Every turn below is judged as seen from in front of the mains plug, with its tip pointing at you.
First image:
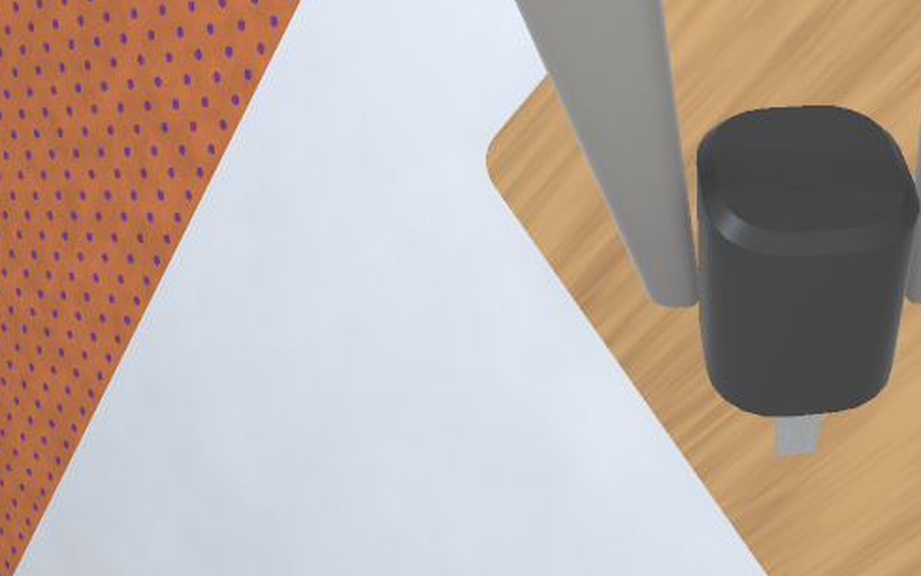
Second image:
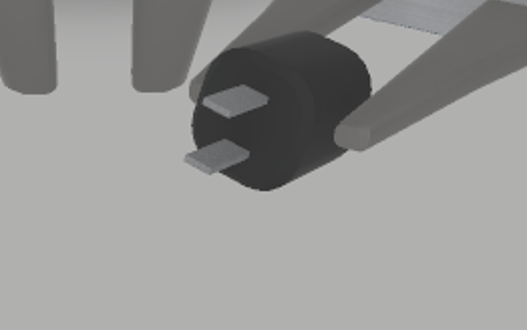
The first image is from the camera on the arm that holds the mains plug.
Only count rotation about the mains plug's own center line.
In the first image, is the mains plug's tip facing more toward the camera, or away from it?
away
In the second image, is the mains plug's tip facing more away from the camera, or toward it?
toward
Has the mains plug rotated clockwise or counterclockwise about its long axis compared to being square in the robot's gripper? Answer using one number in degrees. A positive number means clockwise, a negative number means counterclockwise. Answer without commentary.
9
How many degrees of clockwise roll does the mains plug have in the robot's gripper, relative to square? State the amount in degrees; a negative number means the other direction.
9
